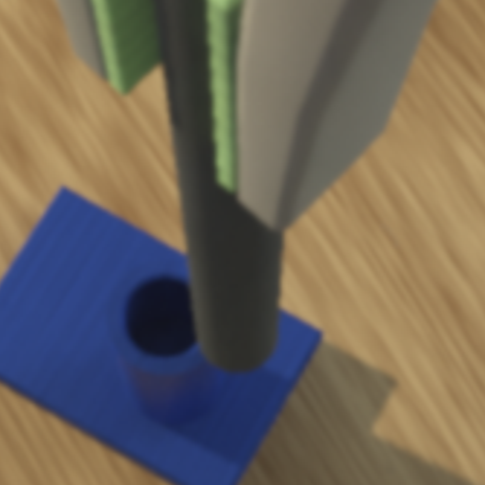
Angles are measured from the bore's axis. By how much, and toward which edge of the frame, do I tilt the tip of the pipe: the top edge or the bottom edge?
2° toward the top edge
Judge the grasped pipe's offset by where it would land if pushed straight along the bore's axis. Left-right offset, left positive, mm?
-9 mm
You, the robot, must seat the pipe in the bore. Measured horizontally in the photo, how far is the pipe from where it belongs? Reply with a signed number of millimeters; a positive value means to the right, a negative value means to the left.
+9 mm
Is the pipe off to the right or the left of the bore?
It's off to the right.
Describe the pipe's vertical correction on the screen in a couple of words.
Move it up
